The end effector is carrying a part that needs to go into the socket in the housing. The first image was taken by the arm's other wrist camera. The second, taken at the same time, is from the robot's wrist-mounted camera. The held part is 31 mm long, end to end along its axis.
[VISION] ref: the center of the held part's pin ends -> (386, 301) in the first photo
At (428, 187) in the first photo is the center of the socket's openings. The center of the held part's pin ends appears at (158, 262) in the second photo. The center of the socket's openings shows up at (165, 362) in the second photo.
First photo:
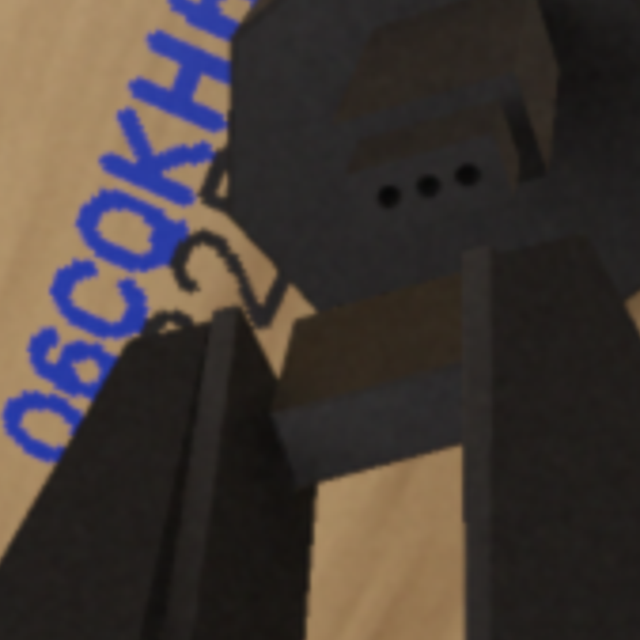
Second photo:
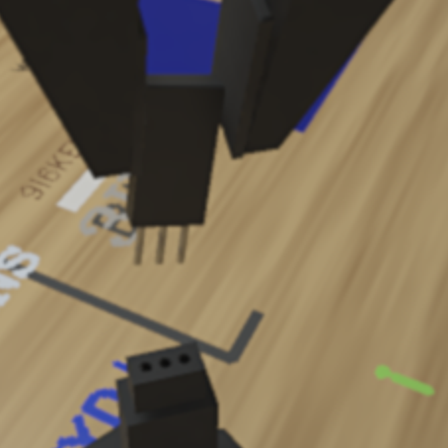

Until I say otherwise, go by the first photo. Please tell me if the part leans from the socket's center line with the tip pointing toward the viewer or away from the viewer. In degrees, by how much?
away, 14 degrees

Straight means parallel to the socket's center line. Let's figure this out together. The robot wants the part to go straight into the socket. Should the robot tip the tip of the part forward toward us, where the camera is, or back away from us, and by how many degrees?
Forward toward us, 14 degrees.

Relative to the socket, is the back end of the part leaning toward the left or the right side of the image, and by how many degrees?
Toward the right side, 3 degrees

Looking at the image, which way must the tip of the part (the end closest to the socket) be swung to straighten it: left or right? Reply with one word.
right

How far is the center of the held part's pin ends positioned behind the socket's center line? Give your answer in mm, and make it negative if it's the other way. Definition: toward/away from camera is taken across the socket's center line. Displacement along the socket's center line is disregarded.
-0.8

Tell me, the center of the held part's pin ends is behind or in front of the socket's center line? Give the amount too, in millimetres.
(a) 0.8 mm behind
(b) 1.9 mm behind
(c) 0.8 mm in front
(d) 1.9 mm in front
c
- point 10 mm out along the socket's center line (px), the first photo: (416, 233)
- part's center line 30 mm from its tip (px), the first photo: (384, 419)
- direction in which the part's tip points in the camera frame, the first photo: [0.09, -0.19, 0.98]
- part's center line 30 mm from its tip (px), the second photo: (181, 86)
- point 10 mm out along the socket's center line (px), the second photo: (164, 326)
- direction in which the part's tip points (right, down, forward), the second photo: [-0.10, 0.88, 0.46]
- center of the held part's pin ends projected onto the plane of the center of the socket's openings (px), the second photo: (162, 357)
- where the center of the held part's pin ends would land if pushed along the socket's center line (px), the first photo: (421, 175)

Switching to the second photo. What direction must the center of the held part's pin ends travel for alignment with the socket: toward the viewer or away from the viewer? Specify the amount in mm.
toward, 1.1 mm

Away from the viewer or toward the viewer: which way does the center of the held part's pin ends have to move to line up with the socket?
toward
